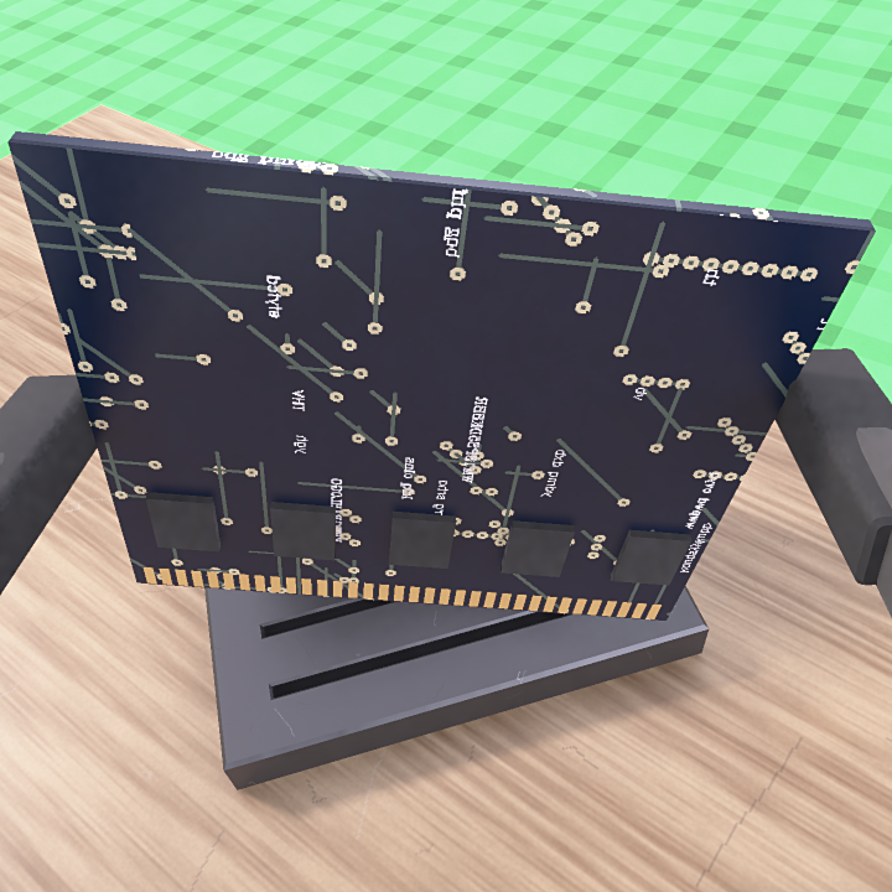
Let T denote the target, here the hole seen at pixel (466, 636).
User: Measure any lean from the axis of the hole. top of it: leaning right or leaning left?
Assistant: right
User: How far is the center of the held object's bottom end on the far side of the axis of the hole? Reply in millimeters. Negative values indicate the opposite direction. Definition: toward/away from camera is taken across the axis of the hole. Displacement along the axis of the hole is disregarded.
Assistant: -15.6
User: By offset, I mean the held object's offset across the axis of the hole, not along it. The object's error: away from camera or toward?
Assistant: Toward the camera.
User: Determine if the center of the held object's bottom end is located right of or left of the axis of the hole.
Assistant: Left
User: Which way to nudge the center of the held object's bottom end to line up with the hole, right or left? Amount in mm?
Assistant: 8.2 mm right
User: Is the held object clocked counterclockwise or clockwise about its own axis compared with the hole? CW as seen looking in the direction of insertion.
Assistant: Clockwise
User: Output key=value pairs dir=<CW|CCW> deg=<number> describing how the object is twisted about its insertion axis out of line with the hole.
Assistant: dir=CW deg=17
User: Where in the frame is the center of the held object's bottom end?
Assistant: (407, 598)
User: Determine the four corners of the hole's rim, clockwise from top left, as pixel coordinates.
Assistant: (275, 684), (645, 579), (650, 590), (276, 696)
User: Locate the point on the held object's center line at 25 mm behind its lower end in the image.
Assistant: (421, 476)
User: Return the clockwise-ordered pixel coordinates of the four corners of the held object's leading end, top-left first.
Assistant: (151, 574), (654, 610), (655, 620), (148, 584)
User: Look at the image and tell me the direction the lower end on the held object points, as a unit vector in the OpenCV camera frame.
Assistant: [-0.10, 0.66, 0.74]
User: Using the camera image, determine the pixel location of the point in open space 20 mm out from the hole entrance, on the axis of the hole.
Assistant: (459, 575)
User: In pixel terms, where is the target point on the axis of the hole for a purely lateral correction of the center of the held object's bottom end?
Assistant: (451, 498)
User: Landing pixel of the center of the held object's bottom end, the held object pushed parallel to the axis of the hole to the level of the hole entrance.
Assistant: (433, 725)
